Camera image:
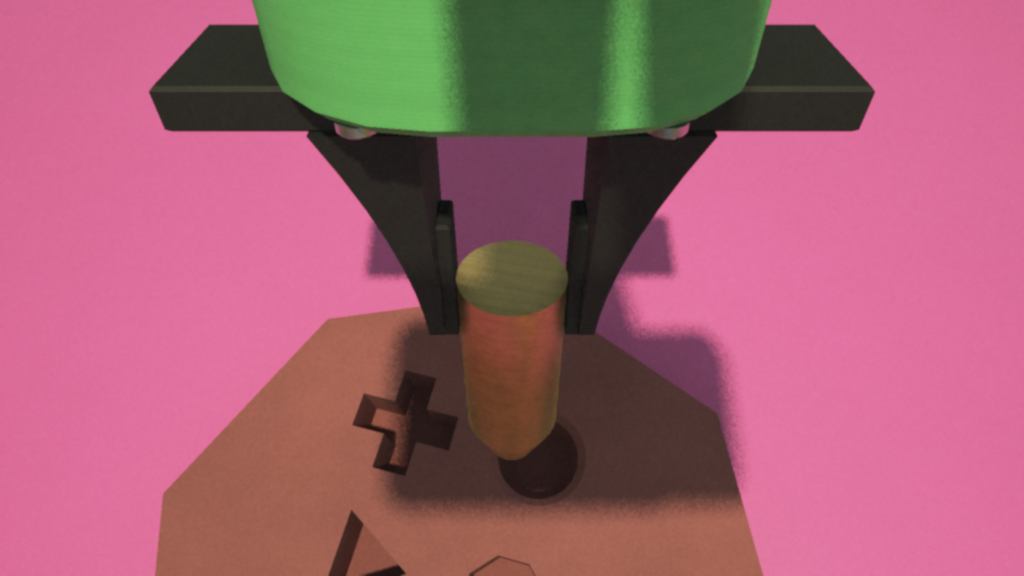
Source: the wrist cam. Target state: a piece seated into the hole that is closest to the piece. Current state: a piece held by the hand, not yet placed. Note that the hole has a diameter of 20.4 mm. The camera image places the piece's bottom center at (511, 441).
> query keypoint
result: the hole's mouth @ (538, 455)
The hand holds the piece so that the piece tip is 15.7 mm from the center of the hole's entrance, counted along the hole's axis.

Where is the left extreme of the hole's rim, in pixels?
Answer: (497, 455)
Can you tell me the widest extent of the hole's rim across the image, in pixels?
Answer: 83 px
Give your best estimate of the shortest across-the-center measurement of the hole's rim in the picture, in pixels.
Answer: 80 px
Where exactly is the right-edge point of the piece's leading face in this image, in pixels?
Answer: (533, 441)
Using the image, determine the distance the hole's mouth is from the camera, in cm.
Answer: 16.2 cm
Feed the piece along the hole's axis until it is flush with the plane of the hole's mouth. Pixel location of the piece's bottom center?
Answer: (513, 454)
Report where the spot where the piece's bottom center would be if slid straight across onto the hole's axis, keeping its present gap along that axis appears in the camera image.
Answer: (539, 443)
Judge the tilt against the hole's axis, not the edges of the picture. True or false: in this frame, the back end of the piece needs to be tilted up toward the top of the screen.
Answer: False
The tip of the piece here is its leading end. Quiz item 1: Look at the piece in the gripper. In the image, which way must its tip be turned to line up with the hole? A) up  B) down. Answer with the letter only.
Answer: A
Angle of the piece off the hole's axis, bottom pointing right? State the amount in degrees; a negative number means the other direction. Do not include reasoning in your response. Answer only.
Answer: -1
